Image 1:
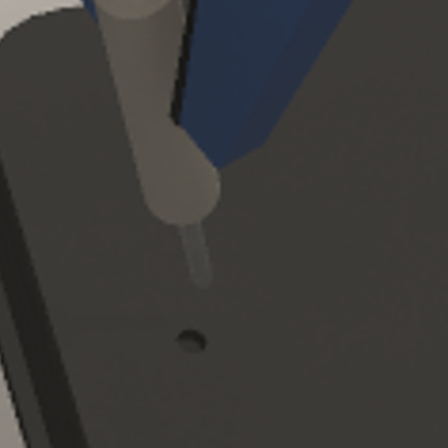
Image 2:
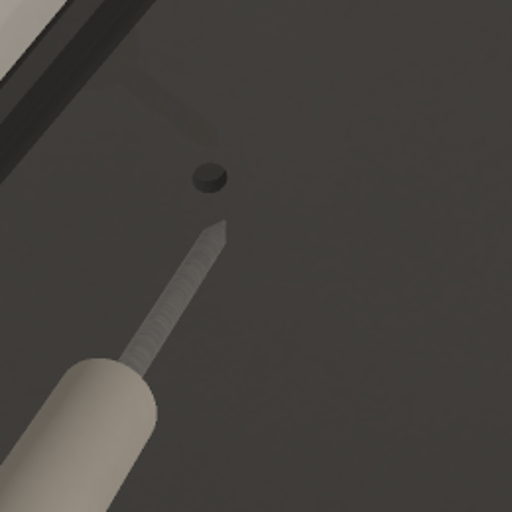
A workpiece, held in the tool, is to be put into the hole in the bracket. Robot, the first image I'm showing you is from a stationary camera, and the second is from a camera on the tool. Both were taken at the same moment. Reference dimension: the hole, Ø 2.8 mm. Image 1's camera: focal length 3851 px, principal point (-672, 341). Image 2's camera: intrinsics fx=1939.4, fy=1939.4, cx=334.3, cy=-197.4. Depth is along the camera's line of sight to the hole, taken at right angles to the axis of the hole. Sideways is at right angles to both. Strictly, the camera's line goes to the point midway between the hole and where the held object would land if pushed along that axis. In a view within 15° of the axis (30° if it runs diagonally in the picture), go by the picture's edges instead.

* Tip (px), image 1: (204, 287)
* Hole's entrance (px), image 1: (191, 341)
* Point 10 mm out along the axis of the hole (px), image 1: (214, 285)
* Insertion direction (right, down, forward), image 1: [-0.02, 0.53, 0.85]
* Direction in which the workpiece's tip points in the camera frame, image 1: [0.28, 0.33, 0.90]
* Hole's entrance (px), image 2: (209, 178)
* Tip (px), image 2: (224, 221)
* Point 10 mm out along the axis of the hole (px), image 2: (218, 248)
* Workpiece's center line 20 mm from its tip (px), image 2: (136, 358)
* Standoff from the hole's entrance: 0.8 cm
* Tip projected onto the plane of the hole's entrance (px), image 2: (217, 167)
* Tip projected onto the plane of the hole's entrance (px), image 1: (187, 332)

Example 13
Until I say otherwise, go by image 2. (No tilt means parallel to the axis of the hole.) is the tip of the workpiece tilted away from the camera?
yes

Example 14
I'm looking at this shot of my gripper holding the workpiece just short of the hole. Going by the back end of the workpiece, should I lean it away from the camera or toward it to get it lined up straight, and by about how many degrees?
Away from the camera, 8°

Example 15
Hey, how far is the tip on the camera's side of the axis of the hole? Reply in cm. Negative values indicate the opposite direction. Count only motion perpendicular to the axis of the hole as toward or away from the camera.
0.1

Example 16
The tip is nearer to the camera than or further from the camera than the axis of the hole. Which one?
Nearer

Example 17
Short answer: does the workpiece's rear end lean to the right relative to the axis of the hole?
No

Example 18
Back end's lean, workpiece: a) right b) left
b
